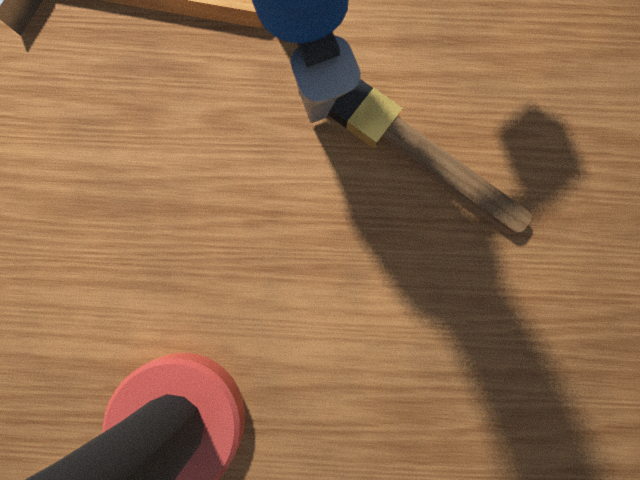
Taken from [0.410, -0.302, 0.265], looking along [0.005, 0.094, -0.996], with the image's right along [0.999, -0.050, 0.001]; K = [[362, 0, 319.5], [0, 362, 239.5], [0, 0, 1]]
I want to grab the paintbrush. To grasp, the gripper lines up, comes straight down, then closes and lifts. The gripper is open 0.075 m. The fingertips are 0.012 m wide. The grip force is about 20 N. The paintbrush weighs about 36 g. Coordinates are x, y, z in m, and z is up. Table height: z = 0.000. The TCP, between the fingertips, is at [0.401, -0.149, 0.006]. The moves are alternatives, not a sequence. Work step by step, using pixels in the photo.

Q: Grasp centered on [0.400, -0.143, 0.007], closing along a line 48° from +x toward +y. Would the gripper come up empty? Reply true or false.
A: Open fingertips: [263, 99] and [326, 25]
Their height above the table: 0.007 m
Way in: clear.
Between the pads: nothing. They close 0.008 m to the side of it.
Answer: true

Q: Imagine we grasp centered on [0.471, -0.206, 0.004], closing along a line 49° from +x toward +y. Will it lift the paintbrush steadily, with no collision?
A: Open fingertips: [363, 178] and [425, 101]
Their height above the table: 0.004 m
Way in: clear.
The fingers overlap it by 0.008 m from their tips.
Width at the pads: 0.017 m
Once gripped, the pads press on it head-on.
Weight: about 36 g
Center of mass: [400, 138], 0.003 m horizontally from the middle of where it's gripped
The pads can hold that.
Answer: Yes

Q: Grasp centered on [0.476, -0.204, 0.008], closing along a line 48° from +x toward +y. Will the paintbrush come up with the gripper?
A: Open fingertips: [371, 174] and [433, 97]
Their height above the table: 0.008 m
Way in: clear.
The fingers overlap it by 0.004 m from their tips.
Width at the pads: 0.017 m
Once gripped, the pads press on it head-on.
Weight: about 36 g
Center of mass: [400, 138], 0.001 m horizontally from the middle of where it's gripped
The pads can hold that.
Answer: Yes.
